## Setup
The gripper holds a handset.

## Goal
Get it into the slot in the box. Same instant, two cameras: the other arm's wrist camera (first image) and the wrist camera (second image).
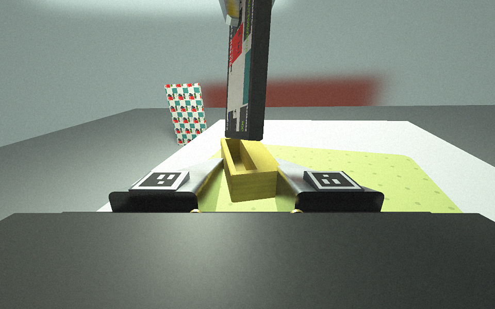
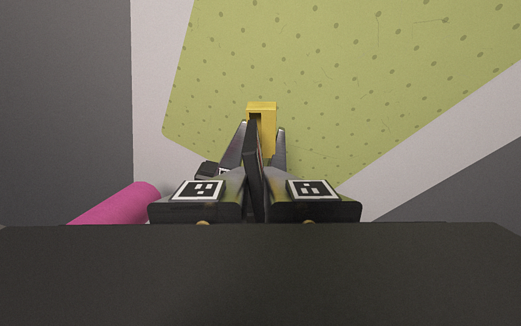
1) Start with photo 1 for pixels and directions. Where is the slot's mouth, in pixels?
(238, 151)

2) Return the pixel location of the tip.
(240, 139)

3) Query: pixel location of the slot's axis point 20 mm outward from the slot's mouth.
(238, 123)

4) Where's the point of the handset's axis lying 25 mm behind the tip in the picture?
(242, 101)

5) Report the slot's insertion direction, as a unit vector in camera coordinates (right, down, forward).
[-0.02, 0.91, 0.41]

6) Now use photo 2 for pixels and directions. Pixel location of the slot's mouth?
(256, 135)

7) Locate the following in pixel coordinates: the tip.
(256, 142)

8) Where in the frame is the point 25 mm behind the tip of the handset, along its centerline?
(256, 150)

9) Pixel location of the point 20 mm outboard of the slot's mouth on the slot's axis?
(254, 146)

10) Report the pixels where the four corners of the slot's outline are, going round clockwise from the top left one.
(248, 112), (261, 112), (262, 155), (251, 155)

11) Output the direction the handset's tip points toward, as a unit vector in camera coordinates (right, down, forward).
[-0.01, -0.40, 0.92]

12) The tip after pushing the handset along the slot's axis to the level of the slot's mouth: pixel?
(257, 137)

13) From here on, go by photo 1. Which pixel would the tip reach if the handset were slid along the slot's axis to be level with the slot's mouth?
(240, 152)

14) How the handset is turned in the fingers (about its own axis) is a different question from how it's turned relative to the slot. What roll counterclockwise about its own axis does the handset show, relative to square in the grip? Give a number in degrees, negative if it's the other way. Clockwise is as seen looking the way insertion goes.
9

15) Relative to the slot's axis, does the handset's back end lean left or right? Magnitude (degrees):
Right, 3°

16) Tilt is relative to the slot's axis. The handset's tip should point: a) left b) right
b

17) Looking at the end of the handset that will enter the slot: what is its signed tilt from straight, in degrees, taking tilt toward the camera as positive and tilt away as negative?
18°

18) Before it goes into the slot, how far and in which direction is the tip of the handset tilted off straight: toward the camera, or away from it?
18° toward the camera

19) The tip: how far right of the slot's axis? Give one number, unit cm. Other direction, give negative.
0.13

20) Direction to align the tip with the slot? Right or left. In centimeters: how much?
Left, 0.13 cm

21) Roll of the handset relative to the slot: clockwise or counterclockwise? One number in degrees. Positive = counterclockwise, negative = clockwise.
8

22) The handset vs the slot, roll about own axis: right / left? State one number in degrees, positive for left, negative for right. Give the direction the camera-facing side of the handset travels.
-8
